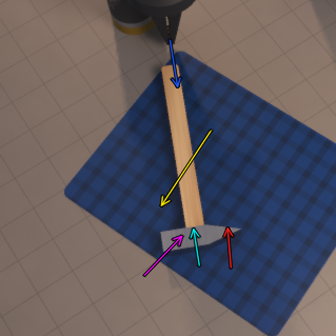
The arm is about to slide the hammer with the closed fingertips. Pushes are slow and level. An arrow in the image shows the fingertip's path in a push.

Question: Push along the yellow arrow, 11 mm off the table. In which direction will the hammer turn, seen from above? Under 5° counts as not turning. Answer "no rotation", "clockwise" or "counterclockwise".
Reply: counterclockwise
